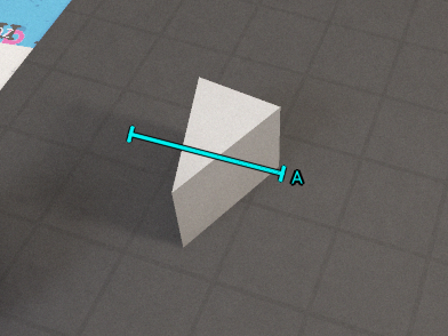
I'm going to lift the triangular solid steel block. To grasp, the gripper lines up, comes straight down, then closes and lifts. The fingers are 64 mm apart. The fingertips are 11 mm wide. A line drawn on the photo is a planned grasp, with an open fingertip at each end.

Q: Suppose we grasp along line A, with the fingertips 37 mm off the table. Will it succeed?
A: Yes
